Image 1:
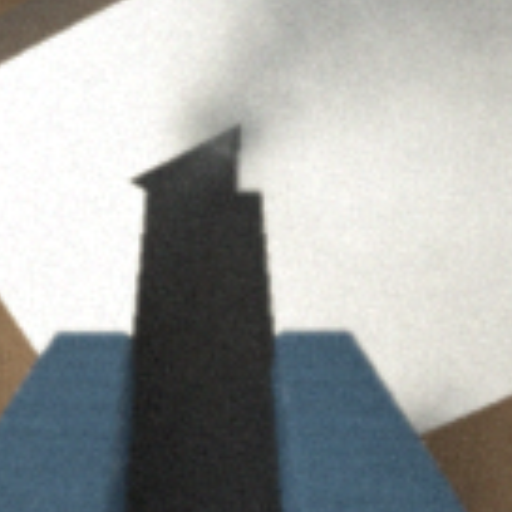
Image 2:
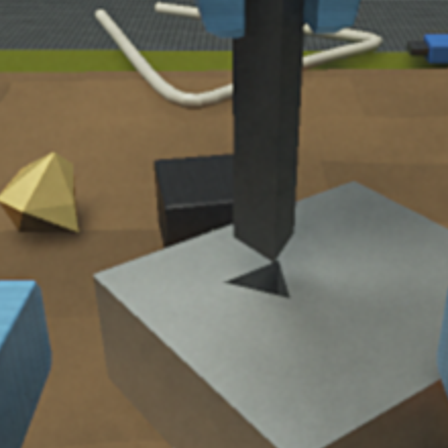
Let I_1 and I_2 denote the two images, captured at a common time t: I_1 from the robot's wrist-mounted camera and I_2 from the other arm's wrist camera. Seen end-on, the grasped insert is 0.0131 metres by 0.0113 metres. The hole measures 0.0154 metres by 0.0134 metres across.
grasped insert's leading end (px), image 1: (203, 220)
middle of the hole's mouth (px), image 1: (200, 183)
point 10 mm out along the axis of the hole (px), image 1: (200, 217)
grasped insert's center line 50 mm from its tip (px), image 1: (203, 470)
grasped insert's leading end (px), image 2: (267, 244)
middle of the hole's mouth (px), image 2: (264, 279)
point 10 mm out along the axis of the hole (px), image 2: (265, 239)
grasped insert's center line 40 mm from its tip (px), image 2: (272, 44)
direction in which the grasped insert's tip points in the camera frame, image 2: [0.00, 0.80, 0.60]
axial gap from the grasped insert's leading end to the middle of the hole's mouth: 0.93 cm
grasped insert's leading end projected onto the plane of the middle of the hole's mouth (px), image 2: (266, 281)
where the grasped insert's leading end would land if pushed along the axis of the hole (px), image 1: (203, 188)
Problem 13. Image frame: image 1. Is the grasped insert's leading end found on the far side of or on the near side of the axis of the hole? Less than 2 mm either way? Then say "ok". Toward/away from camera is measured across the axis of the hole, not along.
ok
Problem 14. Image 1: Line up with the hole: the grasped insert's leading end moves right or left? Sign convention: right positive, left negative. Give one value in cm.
-0.03
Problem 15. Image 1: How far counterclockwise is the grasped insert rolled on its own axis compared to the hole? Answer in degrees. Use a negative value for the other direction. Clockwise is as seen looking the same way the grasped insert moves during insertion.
-28
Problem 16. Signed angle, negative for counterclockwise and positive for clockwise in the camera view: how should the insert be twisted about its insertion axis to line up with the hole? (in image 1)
-28°
